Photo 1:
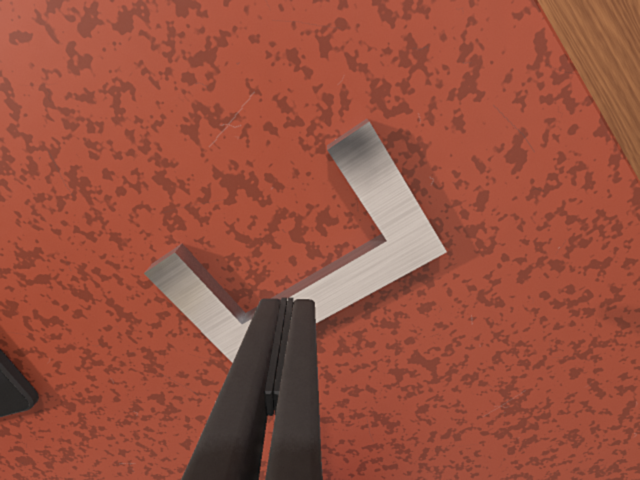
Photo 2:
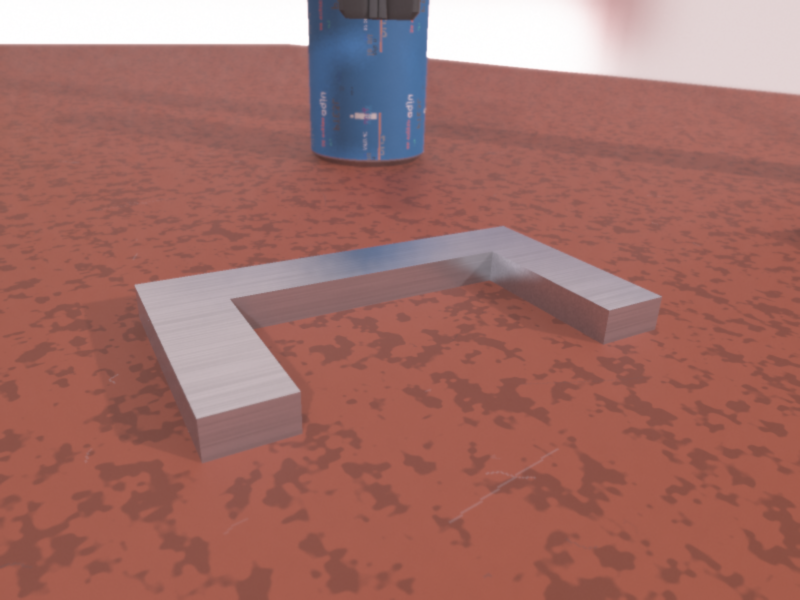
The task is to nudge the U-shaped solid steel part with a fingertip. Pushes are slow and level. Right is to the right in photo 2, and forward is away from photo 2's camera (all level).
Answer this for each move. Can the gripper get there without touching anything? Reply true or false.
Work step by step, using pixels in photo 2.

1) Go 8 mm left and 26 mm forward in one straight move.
Path of the gripper's tip: (379, 19) to (350, 18)
Height above the table: 85 mm to 85 mm
Nothing is in the way.
Answer: true
